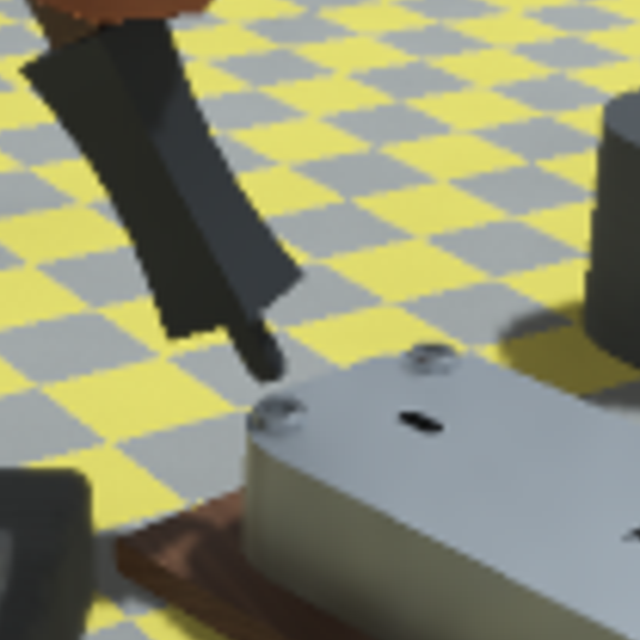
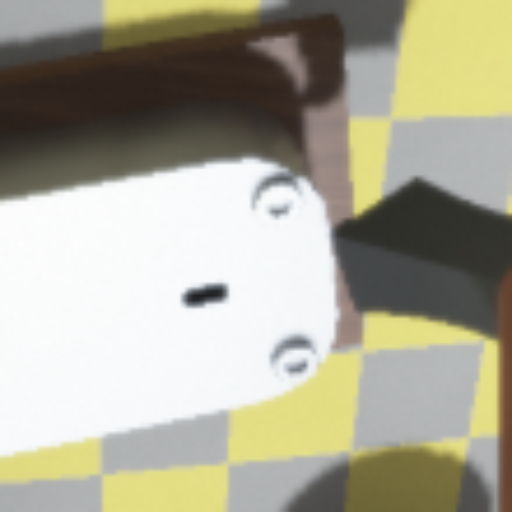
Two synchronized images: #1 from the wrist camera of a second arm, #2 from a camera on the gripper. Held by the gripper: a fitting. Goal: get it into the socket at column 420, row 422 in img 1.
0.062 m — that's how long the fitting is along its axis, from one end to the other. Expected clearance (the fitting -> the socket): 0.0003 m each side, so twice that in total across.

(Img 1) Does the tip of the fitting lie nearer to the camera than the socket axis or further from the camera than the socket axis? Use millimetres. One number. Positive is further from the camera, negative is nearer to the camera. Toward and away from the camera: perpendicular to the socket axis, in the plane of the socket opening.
6.8
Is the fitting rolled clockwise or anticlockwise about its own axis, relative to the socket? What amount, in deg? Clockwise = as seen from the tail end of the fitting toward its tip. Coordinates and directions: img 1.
Hard to tell from this view: probably between 2° clockwise and 27° anticlockwise. A closer look or another angle would help.
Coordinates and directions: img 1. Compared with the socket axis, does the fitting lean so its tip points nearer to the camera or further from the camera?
Nearer
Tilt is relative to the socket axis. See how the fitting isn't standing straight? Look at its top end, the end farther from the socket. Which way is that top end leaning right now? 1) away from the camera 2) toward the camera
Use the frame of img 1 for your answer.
1
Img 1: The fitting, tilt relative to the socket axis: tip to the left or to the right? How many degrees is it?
29° right
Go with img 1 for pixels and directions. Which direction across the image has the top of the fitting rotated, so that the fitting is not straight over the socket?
Left
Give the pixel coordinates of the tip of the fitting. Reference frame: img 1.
[273, 378]
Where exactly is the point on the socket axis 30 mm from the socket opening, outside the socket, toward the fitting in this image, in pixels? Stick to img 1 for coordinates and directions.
[438, 130]
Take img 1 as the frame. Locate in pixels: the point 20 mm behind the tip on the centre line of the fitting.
[180, 204]
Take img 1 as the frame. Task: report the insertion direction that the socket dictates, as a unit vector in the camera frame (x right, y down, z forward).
[-0.04, 0.88, 0.47]
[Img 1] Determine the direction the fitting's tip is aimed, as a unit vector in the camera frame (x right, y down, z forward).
[0.44, 0.84, 0.32]
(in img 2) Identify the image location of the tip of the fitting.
[339, 230]
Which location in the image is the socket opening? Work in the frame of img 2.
[205, 295]
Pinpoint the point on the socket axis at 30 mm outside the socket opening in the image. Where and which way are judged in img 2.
[266, 480]
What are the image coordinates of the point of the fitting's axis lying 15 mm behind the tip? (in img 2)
[429, 255]
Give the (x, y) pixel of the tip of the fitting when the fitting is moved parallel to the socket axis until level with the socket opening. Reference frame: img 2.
[337, 225]
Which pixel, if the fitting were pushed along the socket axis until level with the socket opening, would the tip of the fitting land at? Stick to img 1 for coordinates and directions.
[273, 387]
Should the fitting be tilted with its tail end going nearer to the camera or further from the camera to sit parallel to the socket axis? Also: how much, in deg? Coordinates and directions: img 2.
11° further
